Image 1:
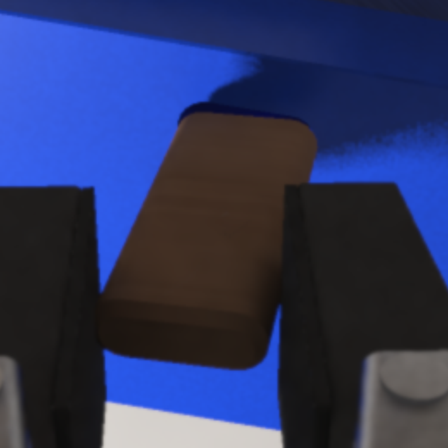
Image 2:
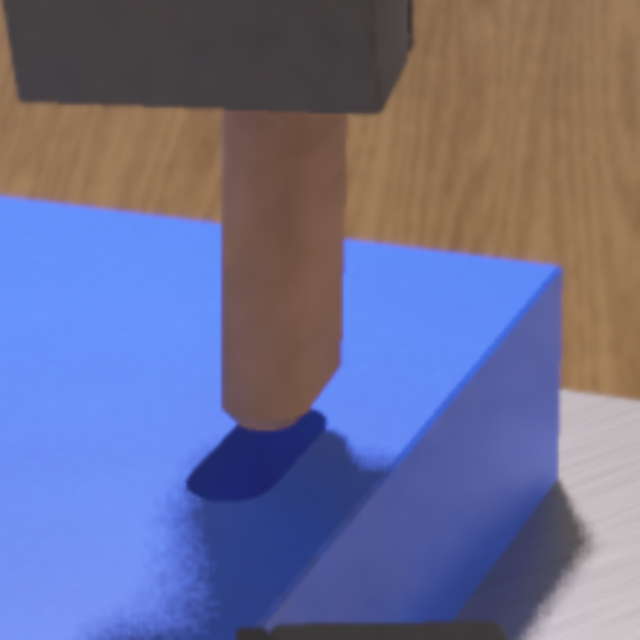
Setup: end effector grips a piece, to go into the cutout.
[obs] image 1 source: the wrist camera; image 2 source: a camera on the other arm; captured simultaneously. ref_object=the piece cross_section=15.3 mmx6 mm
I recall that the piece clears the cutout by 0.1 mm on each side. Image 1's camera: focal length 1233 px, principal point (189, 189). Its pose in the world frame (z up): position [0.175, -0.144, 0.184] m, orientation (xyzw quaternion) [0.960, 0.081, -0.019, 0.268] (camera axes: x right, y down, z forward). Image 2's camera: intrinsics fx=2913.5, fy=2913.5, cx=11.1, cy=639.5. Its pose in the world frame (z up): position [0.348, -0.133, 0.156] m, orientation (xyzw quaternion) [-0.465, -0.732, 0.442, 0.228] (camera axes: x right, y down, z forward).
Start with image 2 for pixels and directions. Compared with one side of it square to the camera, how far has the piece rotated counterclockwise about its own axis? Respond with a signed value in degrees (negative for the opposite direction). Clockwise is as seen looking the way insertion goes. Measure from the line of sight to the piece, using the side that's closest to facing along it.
-14
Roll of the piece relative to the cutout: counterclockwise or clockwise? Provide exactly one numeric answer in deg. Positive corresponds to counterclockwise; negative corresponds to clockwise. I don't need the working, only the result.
9
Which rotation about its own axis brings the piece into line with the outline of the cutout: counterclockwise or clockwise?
Clockwise
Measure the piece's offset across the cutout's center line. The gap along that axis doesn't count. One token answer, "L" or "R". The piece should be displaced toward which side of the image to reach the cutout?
L
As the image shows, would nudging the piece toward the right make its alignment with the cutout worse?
Yes
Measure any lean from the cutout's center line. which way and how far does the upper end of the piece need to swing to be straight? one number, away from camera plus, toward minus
-7°
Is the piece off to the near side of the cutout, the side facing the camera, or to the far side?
near
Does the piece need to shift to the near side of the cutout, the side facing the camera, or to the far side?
far
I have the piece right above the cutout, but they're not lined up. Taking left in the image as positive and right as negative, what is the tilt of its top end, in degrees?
-3°
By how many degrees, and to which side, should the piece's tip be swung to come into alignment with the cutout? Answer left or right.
3 degrees, right
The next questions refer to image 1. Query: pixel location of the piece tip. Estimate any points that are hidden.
(247, 136)
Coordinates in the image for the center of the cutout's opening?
(245, 133)
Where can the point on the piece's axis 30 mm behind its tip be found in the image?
(192, 293)
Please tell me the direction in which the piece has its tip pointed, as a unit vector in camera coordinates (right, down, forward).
[0.20, -0.49, 0.85]
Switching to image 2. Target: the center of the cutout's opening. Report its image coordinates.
(257, 451)
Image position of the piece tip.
(282, 398)
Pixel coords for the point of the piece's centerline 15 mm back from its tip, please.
(285, 186)
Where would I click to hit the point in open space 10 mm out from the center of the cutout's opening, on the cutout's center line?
(252, 321)
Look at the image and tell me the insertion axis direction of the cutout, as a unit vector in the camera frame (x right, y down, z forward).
[0.08, 0.86, 0.51]
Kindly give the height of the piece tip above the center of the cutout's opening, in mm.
4.5 mm
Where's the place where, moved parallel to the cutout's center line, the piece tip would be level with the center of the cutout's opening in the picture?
(284, 456)
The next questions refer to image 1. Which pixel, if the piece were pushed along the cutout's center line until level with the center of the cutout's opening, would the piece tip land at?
(249, 117)
